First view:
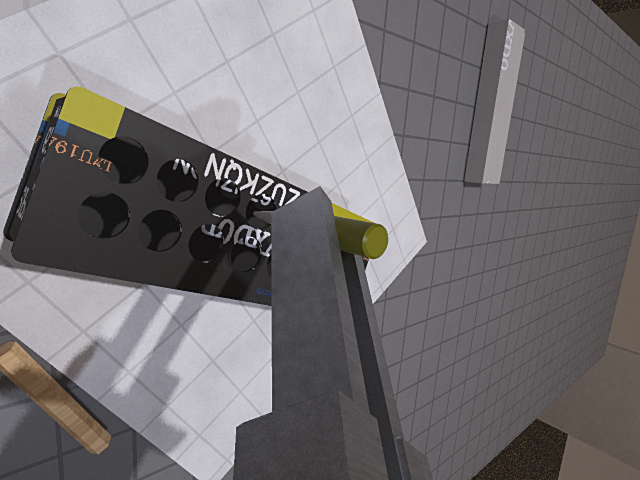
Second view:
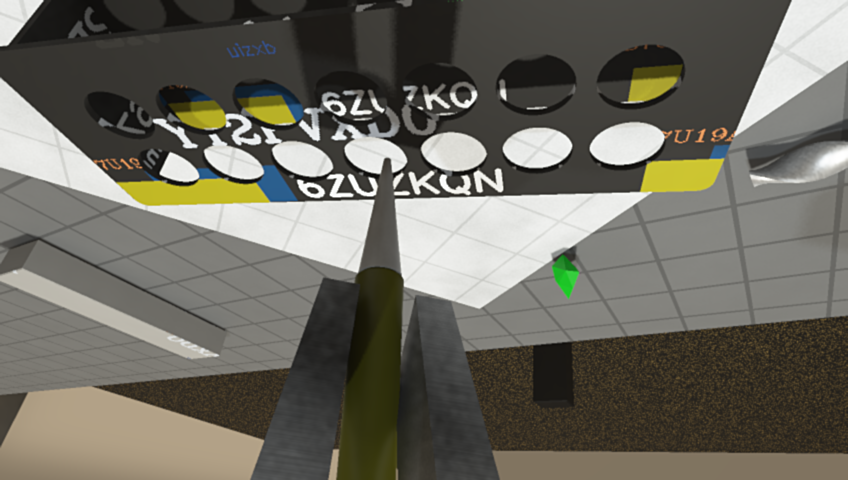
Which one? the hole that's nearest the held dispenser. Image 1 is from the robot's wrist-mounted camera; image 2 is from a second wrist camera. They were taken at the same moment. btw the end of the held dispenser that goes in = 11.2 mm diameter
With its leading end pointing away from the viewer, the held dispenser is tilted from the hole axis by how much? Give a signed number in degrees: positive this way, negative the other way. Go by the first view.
5
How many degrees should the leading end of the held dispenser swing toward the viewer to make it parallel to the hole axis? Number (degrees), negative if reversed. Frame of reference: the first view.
5
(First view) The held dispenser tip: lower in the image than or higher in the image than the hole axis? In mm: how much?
Lower, 1.7 mm
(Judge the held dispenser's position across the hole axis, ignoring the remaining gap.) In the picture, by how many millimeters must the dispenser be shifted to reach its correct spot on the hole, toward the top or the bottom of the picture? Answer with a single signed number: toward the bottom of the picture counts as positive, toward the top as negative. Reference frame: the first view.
-1.7 mm
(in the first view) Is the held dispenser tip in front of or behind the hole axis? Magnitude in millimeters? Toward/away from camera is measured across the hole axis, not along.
In front, 4.8 mm
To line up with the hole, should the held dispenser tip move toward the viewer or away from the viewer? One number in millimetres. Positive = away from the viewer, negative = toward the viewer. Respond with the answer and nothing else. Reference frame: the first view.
4.8
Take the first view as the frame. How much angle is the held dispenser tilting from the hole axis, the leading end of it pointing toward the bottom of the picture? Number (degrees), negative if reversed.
2
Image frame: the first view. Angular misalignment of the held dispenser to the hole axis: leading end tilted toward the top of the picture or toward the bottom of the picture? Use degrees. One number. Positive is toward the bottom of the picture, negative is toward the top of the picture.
2
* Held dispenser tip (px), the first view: (255, 213)
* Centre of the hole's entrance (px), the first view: (261, 211)
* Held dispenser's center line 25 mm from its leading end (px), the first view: (280, 219)
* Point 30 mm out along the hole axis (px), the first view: (296, 221)
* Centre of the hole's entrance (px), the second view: (375, 159)
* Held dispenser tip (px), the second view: (387, 159)
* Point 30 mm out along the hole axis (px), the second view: (357, 246)
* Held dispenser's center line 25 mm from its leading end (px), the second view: (382, 233)
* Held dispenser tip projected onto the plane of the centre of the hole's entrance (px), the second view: (388, 154)
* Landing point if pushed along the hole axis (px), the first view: (253, 212)
